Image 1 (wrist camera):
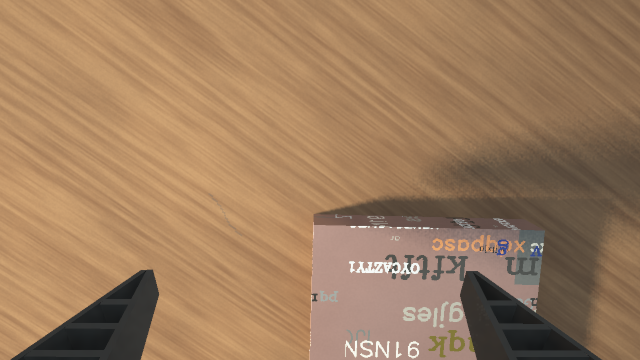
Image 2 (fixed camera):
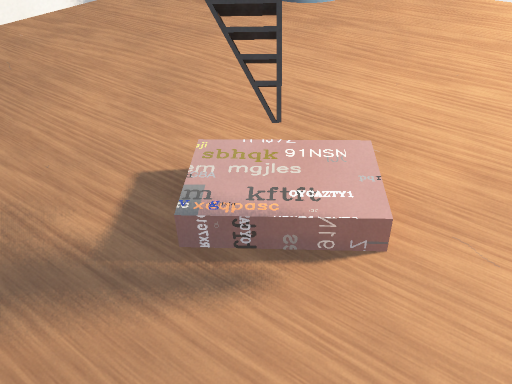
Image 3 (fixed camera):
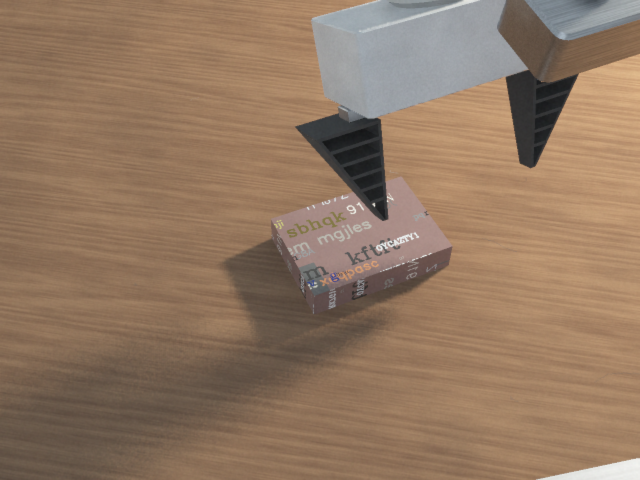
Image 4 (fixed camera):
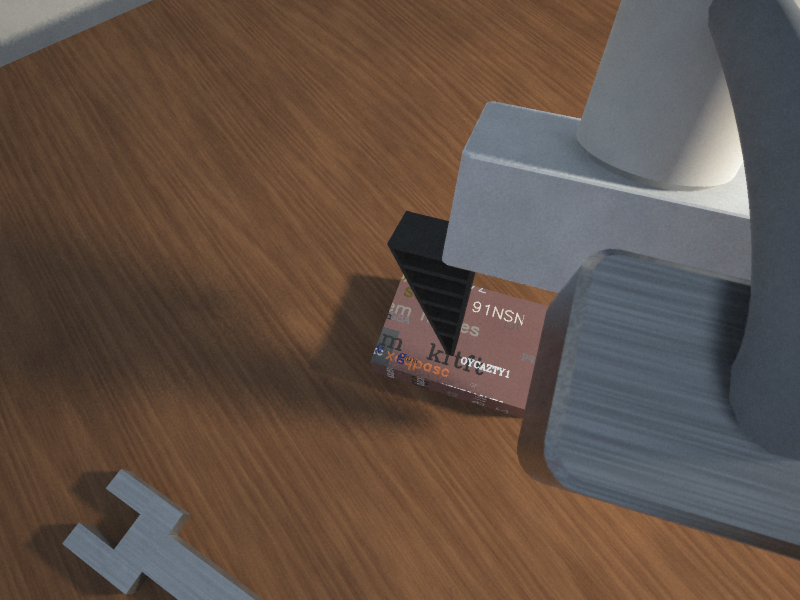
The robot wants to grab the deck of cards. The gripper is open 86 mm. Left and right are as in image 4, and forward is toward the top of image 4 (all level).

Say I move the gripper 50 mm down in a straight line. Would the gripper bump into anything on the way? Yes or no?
Yes
